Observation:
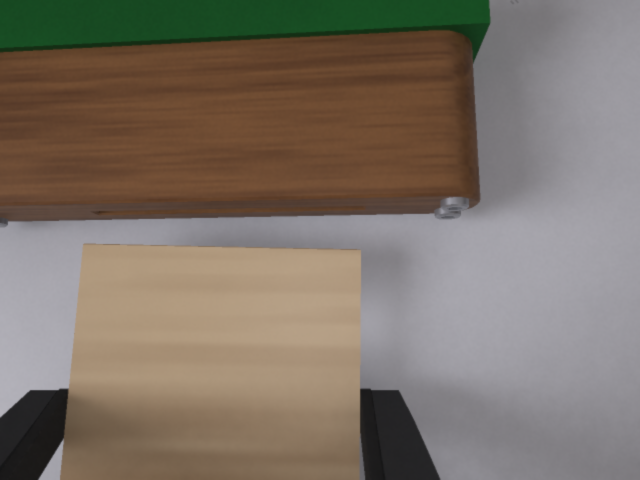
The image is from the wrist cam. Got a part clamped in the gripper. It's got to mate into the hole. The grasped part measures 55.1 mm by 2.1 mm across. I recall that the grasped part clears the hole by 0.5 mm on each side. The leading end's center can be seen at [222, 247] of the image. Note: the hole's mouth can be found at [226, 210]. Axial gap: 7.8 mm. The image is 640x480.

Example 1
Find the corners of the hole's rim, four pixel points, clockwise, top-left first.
[92, 211], [363, 206], [363, 209], [99, 214]

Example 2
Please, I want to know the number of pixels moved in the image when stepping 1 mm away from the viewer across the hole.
1.0

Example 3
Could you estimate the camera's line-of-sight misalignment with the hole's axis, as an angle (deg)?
77.6°

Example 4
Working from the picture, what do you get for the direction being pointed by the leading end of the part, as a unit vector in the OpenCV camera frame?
[0.02, -0.99, 0.16]

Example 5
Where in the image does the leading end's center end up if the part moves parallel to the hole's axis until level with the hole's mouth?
[224, 209]

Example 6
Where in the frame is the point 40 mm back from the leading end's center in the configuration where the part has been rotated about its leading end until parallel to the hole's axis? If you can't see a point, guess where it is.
[216, 458]

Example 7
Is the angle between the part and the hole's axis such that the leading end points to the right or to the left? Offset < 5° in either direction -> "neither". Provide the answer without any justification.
neither

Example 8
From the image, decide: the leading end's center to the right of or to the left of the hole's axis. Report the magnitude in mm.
Left, 0.5 mm

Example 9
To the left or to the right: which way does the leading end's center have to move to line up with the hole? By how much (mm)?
Right, 0.5 mm

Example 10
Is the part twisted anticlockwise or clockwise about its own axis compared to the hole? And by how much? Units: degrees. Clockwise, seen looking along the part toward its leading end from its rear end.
Clockwise, 5.2°

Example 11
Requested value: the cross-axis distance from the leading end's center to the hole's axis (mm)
1.5 mm
